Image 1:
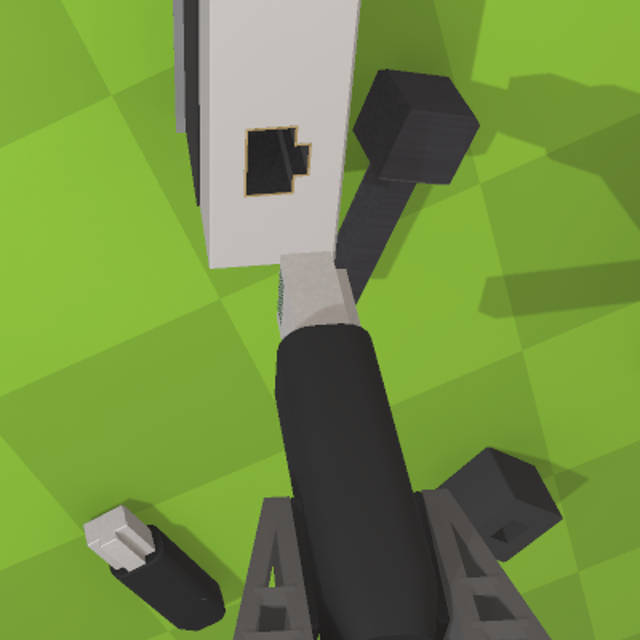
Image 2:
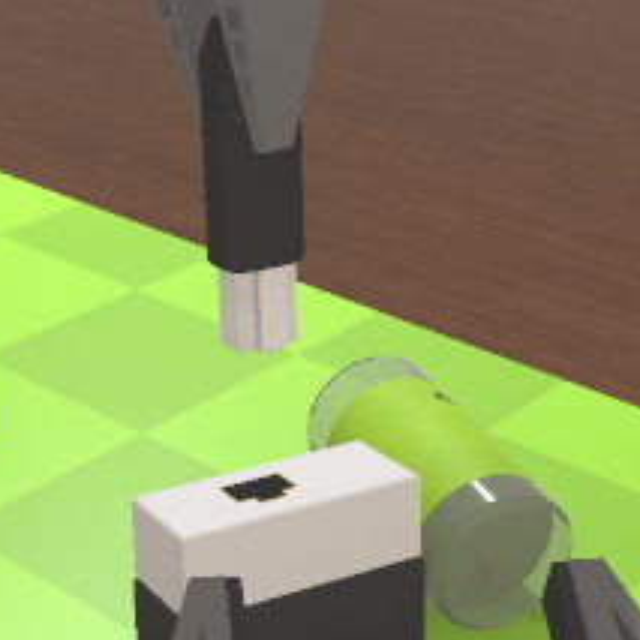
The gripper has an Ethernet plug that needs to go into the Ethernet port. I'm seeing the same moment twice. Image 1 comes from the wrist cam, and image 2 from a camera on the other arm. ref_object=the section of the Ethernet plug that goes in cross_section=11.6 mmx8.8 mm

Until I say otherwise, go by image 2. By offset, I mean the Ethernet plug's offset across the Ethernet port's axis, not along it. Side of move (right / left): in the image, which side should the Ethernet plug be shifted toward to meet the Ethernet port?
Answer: Left
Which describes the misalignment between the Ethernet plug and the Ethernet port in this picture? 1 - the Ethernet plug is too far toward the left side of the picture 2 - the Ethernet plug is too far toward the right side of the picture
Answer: 2
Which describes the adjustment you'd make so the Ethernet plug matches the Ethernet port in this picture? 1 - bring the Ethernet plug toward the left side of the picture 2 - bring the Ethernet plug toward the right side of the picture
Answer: 1
